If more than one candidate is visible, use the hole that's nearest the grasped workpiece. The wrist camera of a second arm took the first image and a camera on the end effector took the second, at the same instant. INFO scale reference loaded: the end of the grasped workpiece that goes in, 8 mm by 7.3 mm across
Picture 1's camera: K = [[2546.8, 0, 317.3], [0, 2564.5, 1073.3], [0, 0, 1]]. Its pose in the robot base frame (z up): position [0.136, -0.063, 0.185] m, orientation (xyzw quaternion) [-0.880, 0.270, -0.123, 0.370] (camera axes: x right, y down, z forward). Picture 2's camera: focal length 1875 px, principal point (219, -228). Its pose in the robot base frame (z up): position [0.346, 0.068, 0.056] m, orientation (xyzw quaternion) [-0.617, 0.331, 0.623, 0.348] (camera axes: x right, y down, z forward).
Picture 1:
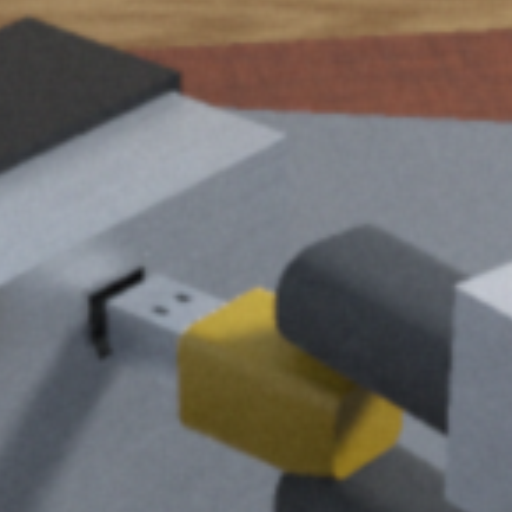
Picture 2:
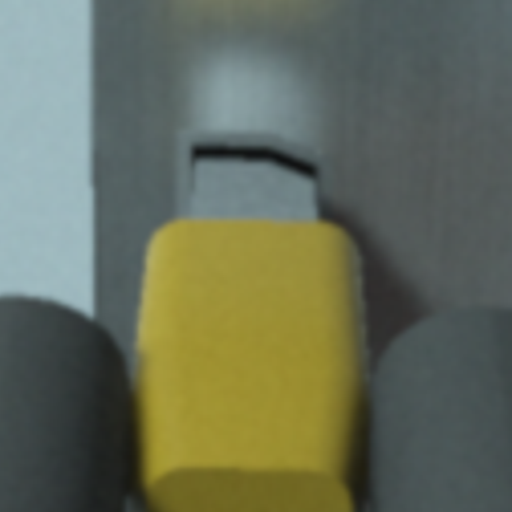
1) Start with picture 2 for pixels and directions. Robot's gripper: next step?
It's lined up and straight, so push it straight in.
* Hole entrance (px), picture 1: (117, 315)
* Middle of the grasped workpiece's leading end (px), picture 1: (132, 320)
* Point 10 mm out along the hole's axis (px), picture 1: (188, 346)
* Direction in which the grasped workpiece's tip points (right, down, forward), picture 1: [-0.78, -0.45, 0.45]
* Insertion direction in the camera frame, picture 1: [-0.78, -0.45, 0.44]
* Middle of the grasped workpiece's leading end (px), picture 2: (253, 218)
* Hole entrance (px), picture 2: (254, 208)
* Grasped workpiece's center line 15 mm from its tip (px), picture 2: (251, 360)
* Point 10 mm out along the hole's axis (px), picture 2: (253, 296)
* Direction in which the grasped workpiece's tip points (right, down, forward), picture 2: [0.03, -0.28, 0.96]
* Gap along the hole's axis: 2 mm
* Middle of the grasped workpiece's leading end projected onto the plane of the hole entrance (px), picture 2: (254, 203)
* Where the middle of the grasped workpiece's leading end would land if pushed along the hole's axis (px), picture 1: (119, 314)
